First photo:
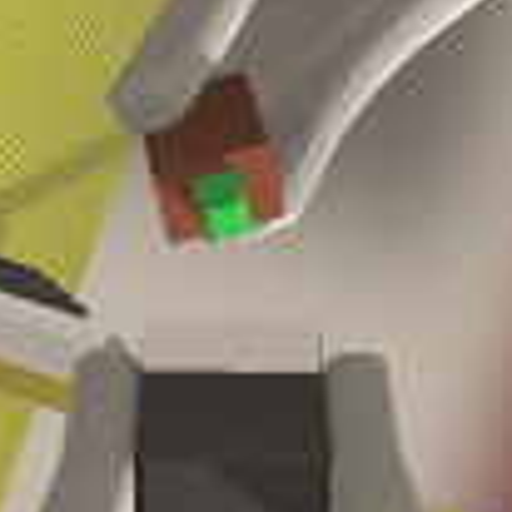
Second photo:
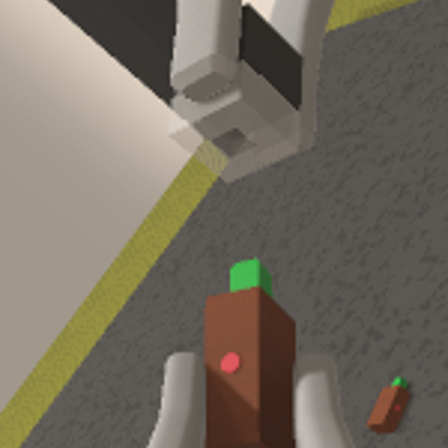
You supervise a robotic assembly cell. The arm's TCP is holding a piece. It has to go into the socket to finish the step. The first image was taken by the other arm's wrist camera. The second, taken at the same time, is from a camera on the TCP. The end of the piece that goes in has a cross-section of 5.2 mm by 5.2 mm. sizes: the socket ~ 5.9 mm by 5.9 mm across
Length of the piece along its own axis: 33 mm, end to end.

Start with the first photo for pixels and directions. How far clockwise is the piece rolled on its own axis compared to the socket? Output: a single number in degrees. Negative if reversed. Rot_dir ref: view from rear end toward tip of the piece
13.2
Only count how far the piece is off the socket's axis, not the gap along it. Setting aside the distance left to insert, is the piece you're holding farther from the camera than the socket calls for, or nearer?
Nearer
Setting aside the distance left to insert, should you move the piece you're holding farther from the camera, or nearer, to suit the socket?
Farther
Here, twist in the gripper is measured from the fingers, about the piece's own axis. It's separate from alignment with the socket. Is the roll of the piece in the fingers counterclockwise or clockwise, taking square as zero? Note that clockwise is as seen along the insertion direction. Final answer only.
Counterclockwise
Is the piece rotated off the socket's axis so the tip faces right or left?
Right
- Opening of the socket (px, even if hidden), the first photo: (231, 396)
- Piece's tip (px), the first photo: (226, 222)
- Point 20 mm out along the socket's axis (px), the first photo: (230, 302)
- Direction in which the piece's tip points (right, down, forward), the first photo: [0.10, 0.44, -0.89]
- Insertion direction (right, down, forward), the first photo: [0.00, 0.46, -0.89]
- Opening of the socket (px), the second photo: (233, 143)
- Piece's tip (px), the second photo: (251, 265)
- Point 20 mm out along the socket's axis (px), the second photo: (226, 233)
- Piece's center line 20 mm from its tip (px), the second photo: (251, 378)
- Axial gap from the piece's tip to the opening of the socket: 0.028 m
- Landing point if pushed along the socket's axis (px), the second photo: (259, 132)
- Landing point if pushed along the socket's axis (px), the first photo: (226, 346)
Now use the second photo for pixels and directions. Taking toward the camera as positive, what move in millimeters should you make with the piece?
-3 mm
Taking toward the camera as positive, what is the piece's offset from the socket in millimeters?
3 mm
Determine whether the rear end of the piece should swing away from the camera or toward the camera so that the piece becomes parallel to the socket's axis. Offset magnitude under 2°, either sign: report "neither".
Toward
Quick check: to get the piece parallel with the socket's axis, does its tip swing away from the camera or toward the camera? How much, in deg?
5.3° away
